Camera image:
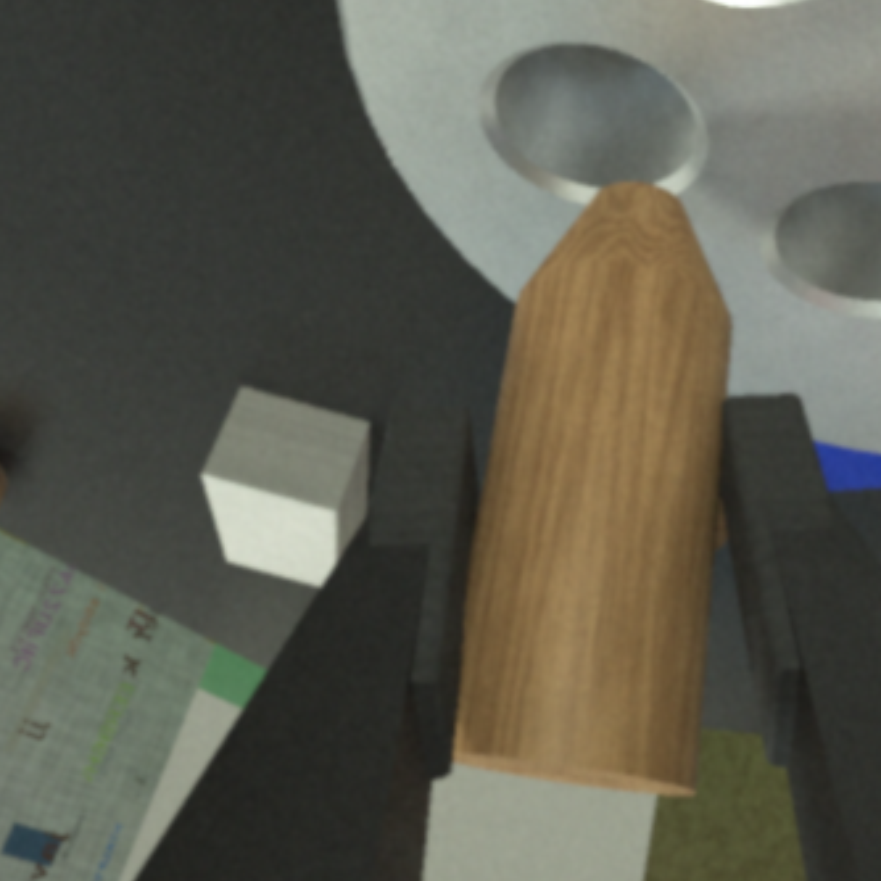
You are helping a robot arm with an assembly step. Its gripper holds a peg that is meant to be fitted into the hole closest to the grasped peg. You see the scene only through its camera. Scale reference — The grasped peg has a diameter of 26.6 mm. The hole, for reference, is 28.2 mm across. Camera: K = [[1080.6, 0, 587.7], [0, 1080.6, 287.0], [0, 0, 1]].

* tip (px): (638, 207)
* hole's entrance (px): (591, 131)
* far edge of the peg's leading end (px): (630, 230)
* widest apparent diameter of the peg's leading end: 92 px
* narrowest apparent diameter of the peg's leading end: 49 px
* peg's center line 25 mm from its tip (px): (615, 384)
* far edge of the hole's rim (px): (577, 194)
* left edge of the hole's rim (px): (491, 105)
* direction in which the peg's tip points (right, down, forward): [0.13, -0.88, 0.47]
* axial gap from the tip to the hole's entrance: 11 mm
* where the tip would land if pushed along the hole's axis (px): (653, 145)
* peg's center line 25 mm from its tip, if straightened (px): (598, 371)

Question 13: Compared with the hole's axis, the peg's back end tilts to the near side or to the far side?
far side

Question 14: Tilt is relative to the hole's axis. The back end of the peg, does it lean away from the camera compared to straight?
Yes

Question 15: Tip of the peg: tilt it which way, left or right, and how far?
5° to the right

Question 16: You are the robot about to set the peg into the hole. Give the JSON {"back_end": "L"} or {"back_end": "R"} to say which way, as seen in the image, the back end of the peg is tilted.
{"back_end": "R"}
